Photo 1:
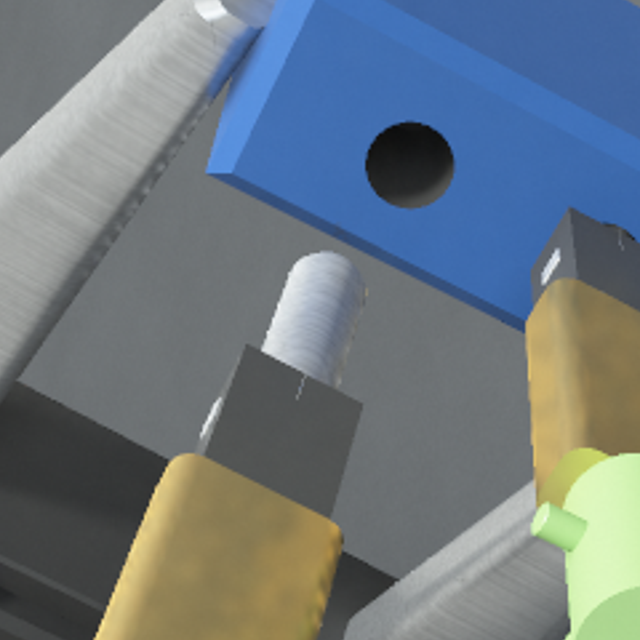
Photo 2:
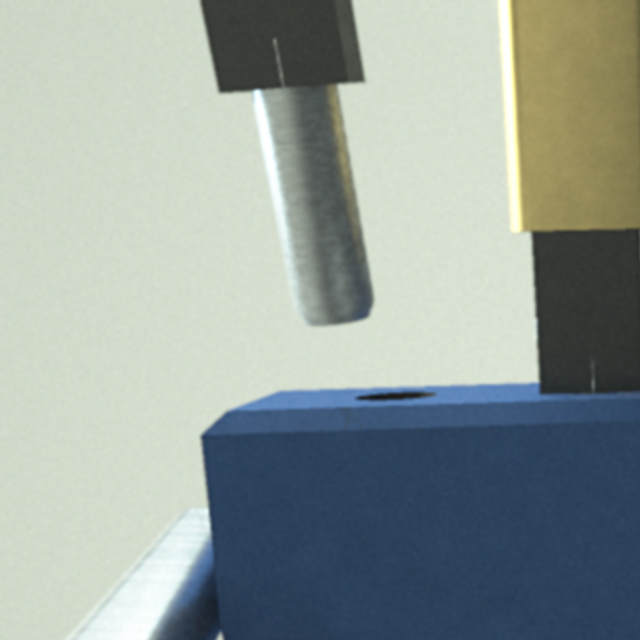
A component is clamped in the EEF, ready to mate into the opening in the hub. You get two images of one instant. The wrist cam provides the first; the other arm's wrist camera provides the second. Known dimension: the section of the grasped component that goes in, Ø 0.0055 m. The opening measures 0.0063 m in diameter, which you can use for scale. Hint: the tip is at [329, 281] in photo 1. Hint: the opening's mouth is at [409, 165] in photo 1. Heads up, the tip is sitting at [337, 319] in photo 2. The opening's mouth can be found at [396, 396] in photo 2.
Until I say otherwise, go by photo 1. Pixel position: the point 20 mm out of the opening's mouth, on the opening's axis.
[403, 287]
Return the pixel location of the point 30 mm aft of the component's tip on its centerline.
[241, 541]
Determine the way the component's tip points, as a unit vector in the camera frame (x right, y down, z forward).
[0.15, -0.69, 0.71]
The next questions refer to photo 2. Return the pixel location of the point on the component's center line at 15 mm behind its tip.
[296, 97]
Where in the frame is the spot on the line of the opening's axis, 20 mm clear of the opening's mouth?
[376, 131]
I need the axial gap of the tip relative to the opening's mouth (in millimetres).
6.4 mm
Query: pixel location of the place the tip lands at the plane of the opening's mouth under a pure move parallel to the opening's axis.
[345, 409]
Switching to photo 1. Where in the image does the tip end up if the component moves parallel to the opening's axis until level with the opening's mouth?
[334, 243]
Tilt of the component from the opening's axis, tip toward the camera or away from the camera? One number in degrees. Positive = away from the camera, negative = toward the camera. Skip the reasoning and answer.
-6
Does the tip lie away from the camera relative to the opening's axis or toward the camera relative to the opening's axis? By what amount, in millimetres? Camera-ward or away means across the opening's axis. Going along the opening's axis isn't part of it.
away, 6.3 mm
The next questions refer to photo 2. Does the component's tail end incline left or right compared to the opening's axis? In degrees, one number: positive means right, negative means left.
-5
